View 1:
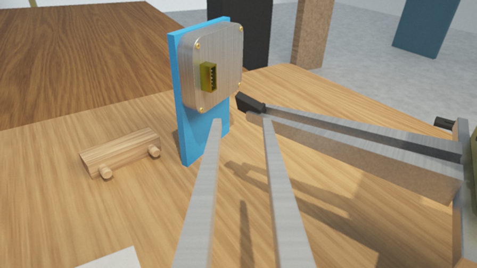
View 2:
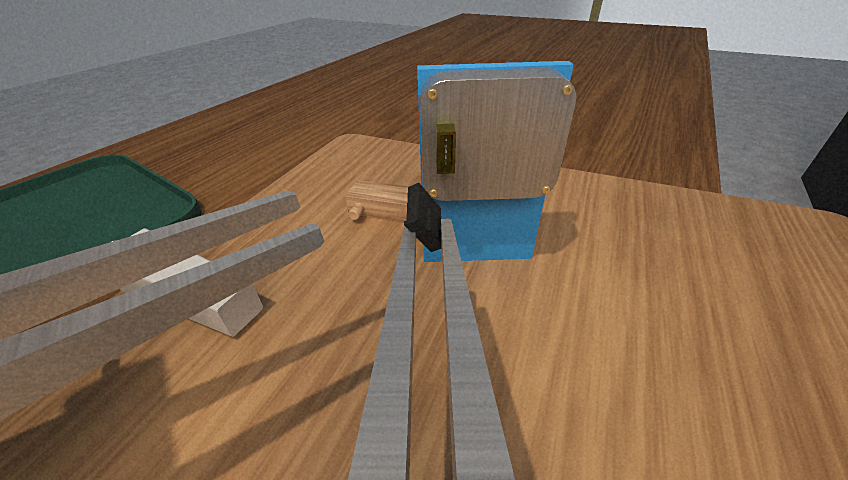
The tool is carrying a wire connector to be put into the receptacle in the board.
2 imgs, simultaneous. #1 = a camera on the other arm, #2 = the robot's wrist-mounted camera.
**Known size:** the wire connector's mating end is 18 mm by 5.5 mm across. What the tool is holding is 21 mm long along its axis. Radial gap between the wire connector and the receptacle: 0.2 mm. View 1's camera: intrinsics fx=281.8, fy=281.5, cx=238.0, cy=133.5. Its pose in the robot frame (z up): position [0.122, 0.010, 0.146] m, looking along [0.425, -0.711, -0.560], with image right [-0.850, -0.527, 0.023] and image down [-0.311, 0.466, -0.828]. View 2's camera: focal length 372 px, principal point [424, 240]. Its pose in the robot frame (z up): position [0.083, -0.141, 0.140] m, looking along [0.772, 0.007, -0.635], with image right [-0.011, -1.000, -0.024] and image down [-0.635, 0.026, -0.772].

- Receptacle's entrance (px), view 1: [213, 78]
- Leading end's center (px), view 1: [238, 100]
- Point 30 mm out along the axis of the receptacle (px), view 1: [248, 88]
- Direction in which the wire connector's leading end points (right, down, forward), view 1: [-0.82, -0.49, 0.31]
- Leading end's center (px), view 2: [424, 198]
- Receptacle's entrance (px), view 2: [446, 153]
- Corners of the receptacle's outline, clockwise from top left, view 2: [439, 135], [453, 134], [452, 171], [439, 171]
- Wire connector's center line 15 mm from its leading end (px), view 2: [424, 225]
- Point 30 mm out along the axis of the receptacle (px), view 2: [451, 187]
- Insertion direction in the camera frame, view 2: [-0.02, -0.63, 0.77]
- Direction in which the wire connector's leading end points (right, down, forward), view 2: [0.01, -0.78, 0.62]
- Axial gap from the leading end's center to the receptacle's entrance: 28.4 mm
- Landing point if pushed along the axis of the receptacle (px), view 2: [423, 165]
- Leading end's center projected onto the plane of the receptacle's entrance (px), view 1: [205, 90]
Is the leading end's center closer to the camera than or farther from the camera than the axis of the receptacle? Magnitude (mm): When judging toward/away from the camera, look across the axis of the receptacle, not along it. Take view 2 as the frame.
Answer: 4.8 mm farther
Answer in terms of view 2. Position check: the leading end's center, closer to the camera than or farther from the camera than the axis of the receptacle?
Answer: Farther
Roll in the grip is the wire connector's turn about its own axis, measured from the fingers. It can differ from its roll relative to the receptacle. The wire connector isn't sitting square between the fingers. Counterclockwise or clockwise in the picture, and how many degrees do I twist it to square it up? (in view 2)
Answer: Clockwise, 31°
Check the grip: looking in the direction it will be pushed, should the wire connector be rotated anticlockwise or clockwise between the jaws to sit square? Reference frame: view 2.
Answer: It should be rotated clockwise between the jaws.
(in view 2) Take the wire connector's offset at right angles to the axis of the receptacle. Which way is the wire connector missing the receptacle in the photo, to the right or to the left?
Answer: It's missing it to the left.
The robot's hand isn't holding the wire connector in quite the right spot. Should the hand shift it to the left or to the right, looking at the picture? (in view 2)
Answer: It should shift it to the right.
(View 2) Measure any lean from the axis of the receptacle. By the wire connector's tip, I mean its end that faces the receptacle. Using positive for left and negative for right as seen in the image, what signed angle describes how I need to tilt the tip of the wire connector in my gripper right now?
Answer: 3°
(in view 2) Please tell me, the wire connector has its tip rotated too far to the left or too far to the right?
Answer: Too far to the right.
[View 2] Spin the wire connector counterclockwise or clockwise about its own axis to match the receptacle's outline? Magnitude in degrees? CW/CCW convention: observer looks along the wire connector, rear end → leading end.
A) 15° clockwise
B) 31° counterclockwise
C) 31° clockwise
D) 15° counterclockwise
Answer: C
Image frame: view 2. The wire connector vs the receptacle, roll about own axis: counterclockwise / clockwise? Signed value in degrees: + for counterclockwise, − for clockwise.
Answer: 31
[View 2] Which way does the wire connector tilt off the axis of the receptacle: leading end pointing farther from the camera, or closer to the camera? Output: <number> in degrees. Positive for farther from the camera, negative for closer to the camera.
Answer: -12
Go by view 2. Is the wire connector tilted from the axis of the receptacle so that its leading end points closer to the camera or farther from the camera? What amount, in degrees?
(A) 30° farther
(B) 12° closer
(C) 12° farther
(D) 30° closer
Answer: B
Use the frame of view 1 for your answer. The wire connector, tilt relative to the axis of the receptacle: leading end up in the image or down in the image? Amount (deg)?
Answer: 11° up
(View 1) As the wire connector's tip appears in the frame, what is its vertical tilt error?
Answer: Tip tilted up
